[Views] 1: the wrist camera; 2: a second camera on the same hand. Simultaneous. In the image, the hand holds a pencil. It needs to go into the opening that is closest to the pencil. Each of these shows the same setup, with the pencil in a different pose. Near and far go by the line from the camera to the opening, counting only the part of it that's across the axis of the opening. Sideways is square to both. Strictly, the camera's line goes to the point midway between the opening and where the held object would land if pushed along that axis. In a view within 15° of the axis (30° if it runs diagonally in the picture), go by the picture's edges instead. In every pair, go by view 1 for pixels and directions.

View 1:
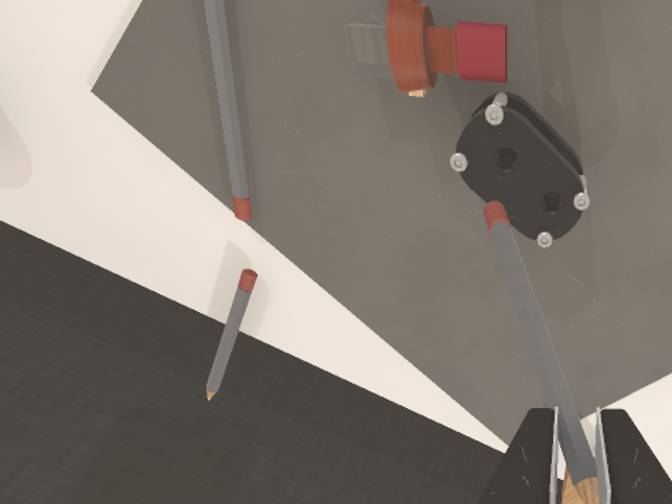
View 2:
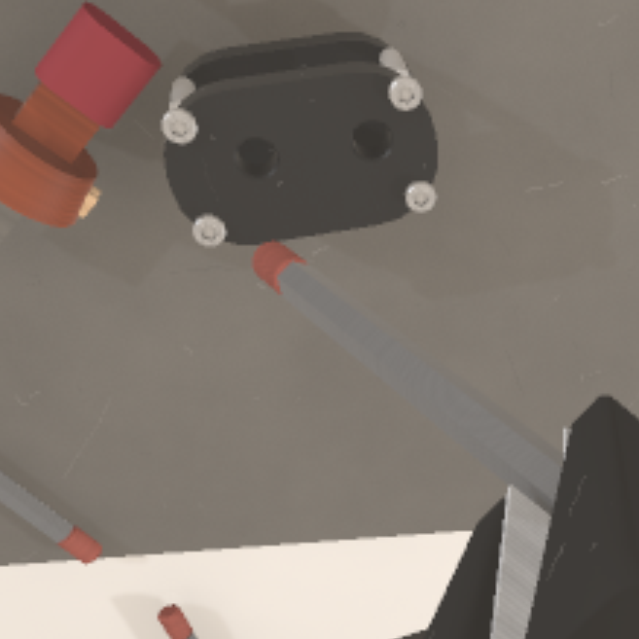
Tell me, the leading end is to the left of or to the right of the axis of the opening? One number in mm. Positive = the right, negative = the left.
0.6

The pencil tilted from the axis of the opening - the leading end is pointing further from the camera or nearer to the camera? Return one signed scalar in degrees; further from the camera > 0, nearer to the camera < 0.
-7

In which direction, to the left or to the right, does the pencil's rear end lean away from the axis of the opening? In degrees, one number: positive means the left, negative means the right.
-21

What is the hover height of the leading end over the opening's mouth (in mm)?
47.9 mm

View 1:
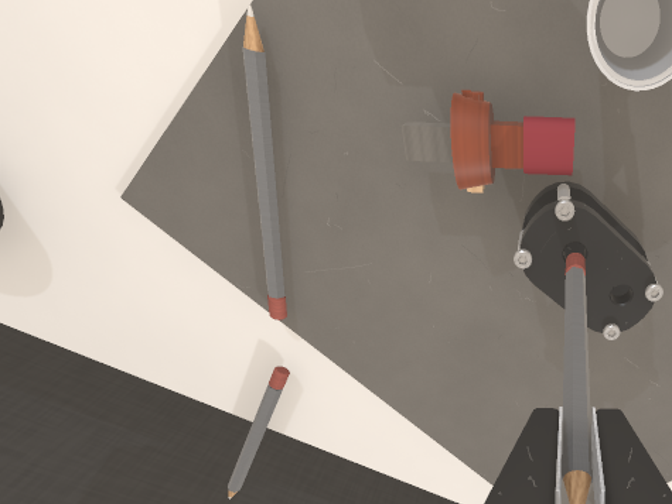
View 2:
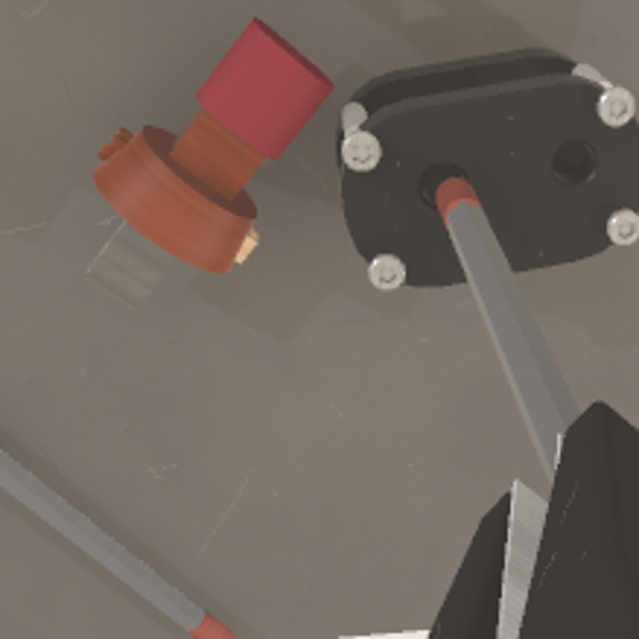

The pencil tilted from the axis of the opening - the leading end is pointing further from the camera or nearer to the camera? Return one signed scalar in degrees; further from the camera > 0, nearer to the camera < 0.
-4

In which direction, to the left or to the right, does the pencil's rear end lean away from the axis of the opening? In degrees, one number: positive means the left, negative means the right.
2

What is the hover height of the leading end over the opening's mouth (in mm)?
0.8 mm

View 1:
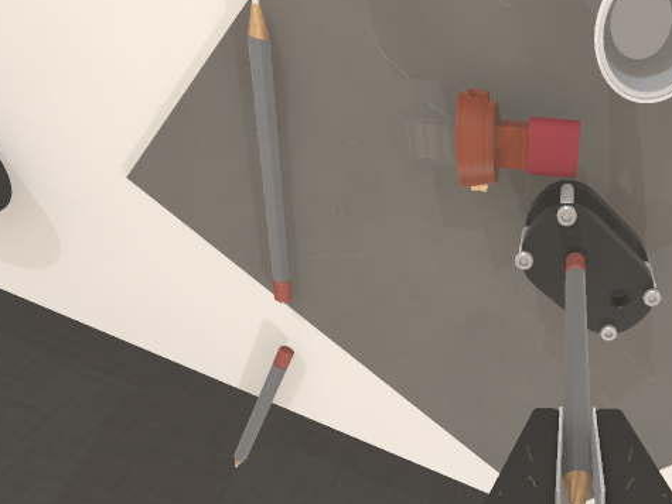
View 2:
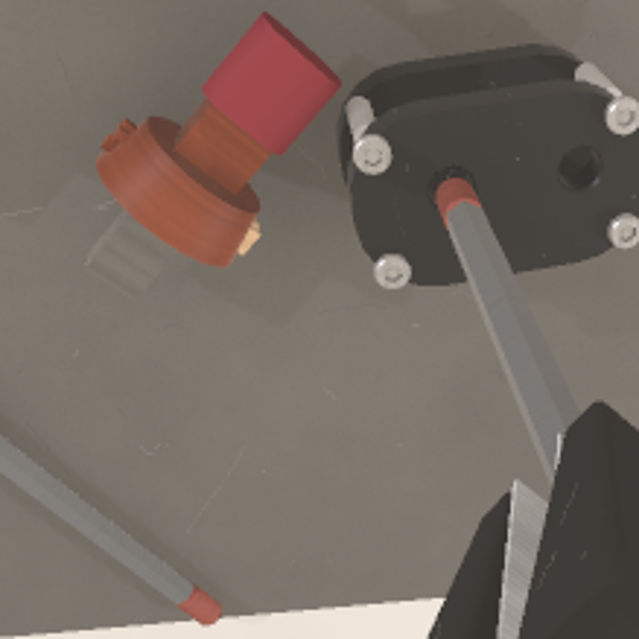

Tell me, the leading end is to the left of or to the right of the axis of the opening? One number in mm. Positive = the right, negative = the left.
0.0

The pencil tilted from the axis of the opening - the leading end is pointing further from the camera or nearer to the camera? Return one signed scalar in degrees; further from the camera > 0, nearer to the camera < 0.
0

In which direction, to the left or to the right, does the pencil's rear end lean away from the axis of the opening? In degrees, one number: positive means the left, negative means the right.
0

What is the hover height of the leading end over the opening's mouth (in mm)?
2.2 mm

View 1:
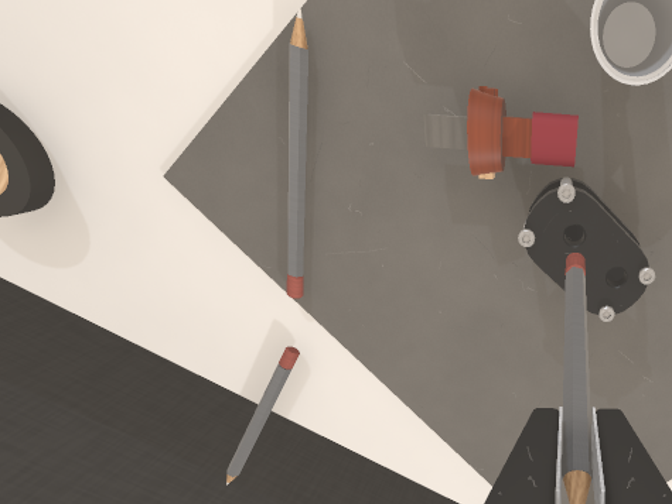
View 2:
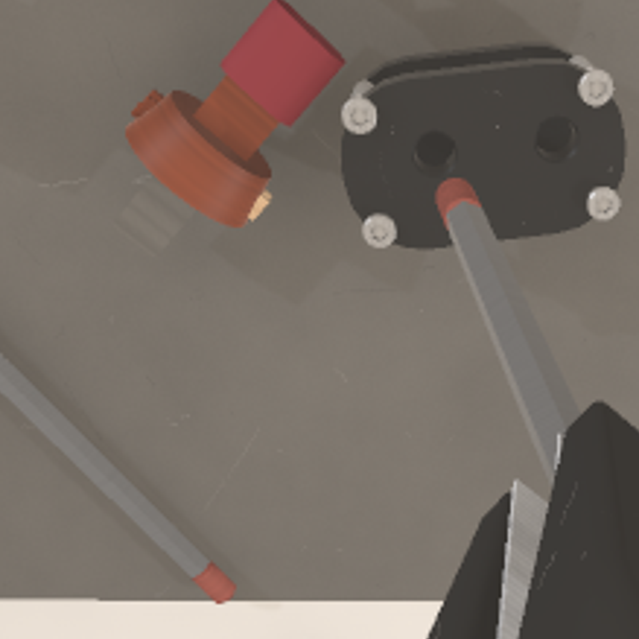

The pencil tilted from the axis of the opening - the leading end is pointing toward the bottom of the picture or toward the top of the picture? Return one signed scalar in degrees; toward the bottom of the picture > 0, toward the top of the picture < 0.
-11

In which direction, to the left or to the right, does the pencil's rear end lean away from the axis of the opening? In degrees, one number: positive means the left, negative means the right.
1

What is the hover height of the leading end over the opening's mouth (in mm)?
21.4 mm

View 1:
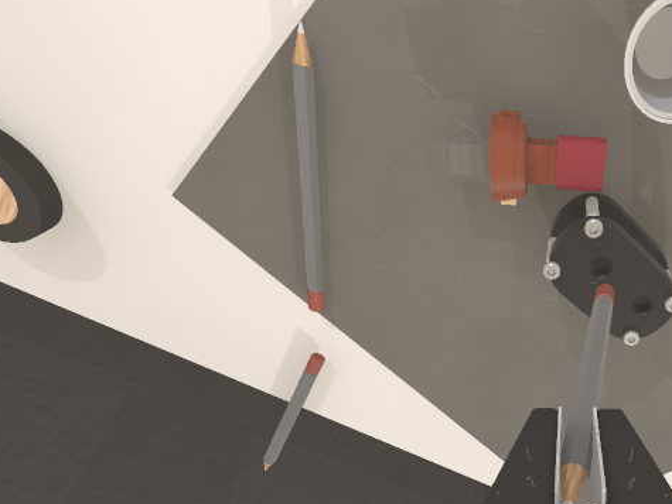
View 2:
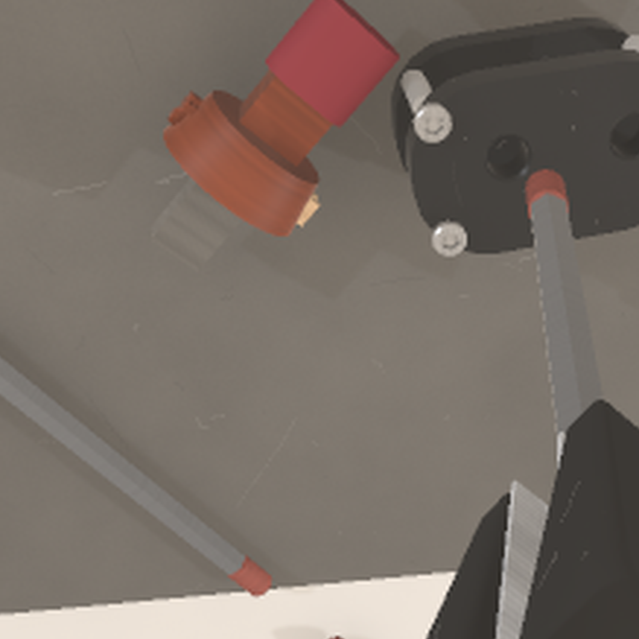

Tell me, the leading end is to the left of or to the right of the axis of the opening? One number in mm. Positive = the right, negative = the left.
0.9

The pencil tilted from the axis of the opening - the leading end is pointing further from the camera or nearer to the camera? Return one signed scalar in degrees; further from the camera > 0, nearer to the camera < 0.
9

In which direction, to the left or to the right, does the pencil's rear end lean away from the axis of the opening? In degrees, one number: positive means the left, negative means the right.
6

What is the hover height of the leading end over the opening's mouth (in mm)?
10.1 mm
